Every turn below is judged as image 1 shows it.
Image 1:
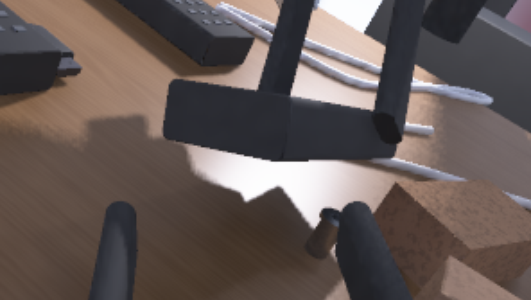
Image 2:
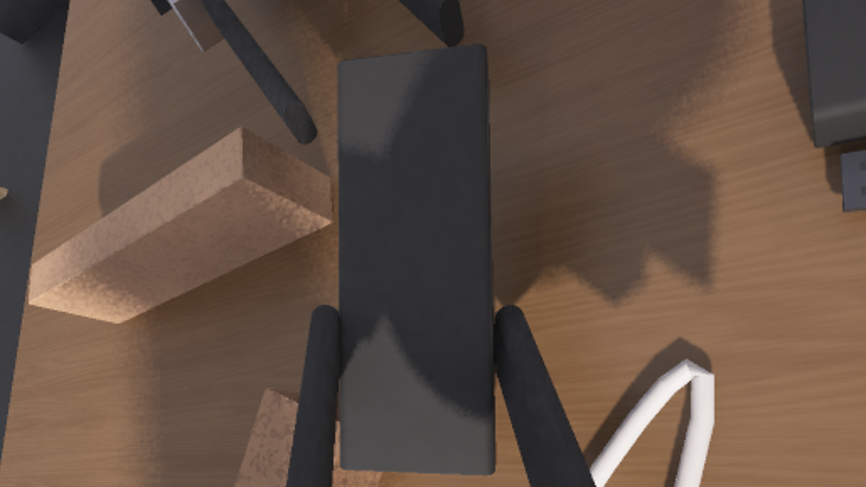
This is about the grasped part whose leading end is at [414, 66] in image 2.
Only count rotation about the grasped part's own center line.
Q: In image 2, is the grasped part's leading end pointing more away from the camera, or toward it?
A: Away
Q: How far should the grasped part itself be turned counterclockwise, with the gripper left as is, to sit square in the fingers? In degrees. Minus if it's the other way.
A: 13
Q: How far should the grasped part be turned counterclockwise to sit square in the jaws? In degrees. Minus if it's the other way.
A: 13
